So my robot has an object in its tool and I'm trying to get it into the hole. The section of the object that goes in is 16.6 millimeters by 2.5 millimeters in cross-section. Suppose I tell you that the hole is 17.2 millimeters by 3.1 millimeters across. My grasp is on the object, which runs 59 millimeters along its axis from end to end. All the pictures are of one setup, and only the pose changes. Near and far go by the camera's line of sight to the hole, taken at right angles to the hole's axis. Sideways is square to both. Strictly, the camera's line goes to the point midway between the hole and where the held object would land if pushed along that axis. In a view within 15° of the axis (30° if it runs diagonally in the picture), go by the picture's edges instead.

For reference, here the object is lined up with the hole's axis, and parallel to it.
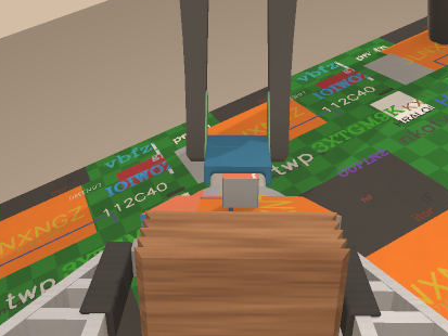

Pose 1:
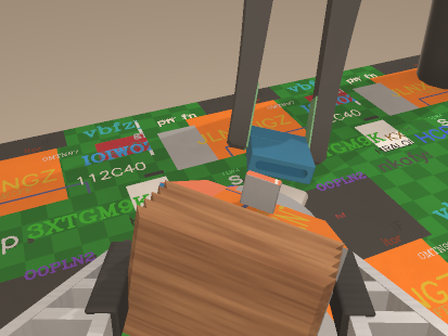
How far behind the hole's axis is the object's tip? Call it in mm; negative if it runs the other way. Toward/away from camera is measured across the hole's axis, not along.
1.7

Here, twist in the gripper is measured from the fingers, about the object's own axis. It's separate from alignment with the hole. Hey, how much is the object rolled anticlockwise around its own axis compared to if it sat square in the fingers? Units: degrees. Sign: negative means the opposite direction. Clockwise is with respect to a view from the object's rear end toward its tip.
-11

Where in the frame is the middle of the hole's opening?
(281, 169)

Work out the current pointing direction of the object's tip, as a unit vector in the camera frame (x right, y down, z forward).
[0.33, -0.32, 0.89]

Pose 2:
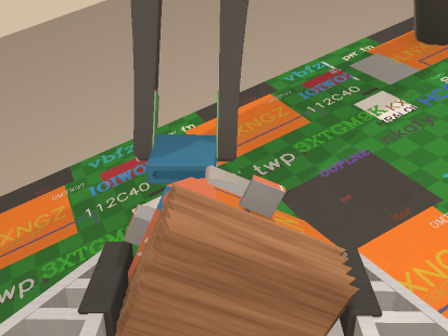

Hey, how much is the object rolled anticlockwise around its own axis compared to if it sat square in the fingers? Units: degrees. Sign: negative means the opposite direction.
-24

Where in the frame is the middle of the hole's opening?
(180, 175)

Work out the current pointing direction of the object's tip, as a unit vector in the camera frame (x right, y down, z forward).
[0.01, -0.41, 0.91]

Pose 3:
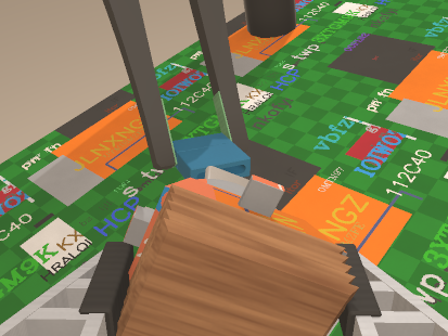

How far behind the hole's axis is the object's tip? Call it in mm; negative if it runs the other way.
-2.0

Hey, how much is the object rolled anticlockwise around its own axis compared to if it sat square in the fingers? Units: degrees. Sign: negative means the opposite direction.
-23

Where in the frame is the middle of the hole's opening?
(221, 172)

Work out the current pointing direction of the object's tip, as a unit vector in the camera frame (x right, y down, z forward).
[0.01, -0.41, 0.91]

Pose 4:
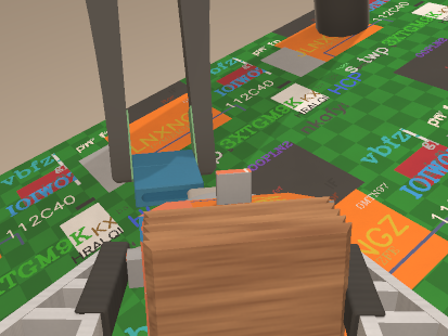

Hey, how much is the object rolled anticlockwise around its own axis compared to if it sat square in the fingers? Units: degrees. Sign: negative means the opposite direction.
1

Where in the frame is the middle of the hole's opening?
(170, 195)

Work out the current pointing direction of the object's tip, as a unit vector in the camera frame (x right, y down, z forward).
[-0.16, -0.29, 0.94]

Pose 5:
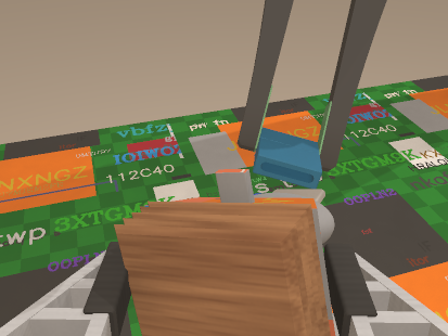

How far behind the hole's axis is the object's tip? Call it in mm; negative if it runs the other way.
3.3

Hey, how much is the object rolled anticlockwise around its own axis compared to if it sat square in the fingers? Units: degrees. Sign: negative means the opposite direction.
12

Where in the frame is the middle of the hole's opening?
(287, 172)

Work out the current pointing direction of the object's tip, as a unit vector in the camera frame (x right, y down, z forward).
[0.44, -0.29, 0.85]

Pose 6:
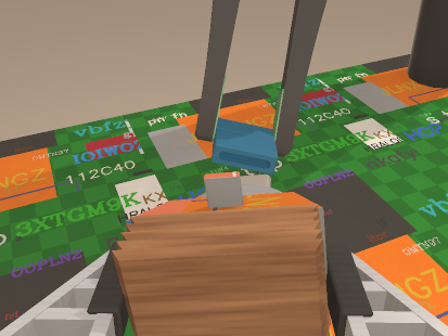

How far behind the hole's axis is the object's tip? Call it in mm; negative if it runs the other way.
1.7

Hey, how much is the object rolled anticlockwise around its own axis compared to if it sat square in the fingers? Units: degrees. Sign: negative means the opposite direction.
8

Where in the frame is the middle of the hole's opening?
(244, 160)

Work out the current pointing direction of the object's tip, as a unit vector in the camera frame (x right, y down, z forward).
[0.09, -0.39, 0.92]

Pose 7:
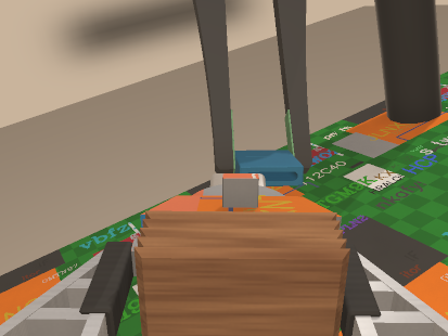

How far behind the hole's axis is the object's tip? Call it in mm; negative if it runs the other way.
-7.5

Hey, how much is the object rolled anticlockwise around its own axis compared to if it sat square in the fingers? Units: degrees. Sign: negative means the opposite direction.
0

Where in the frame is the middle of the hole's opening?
(271, 176)

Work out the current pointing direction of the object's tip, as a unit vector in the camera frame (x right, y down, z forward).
[0.01, -0.41, 0.91]
